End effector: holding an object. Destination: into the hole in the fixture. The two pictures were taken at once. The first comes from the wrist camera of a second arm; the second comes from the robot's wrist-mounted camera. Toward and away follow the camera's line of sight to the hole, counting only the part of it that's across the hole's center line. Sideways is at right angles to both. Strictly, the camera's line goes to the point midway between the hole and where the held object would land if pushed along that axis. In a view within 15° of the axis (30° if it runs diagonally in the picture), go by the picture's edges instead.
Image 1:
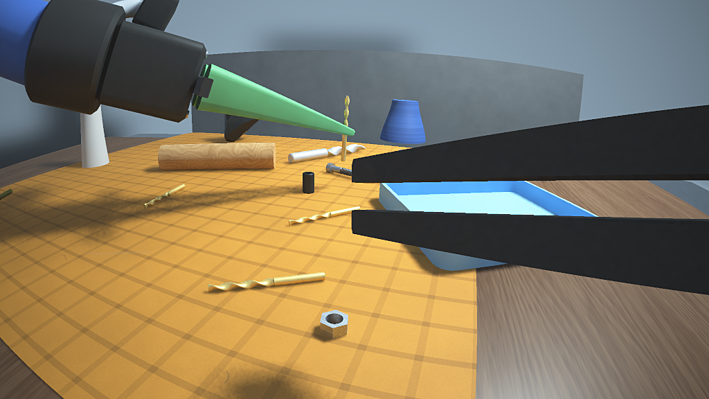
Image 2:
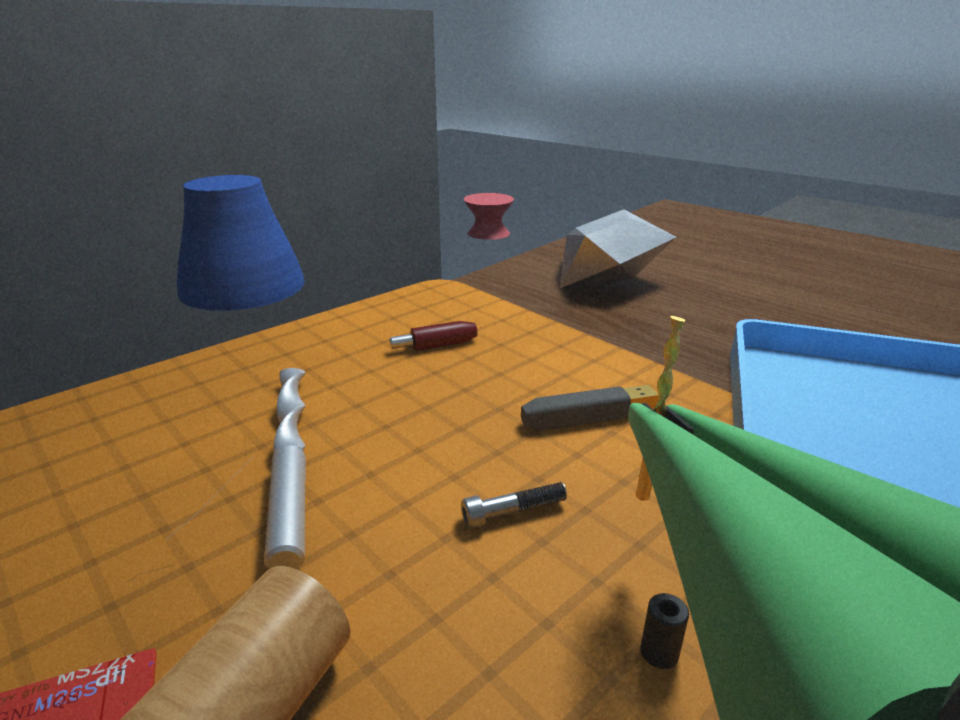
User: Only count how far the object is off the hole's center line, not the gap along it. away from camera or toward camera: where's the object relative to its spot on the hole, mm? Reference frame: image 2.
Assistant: away from camera, 28 mm
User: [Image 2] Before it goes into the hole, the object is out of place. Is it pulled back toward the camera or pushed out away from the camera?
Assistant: Pushed out
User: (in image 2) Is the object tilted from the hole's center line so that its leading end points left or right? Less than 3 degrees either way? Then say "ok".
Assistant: ok
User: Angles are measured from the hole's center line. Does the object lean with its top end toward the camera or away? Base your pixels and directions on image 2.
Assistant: away
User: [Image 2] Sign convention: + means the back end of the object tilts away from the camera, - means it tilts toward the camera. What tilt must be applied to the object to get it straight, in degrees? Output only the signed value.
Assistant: -1.5
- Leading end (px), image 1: (343, 161)
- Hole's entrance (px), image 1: (308, 172)
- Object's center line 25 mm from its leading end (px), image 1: (345, 130)
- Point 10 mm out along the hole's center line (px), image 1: (308, 160)
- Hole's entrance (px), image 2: (668, 607)
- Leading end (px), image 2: (642, 497)
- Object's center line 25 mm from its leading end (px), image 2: (658, 417)
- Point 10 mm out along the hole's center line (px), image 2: (675, 576)
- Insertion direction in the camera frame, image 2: [0.00, 0.88, 0.47]
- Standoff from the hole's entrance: 6 mm
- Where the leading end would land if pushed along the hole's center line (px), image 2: (639, 515)
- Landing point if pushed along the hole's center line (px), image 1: (342, 169)
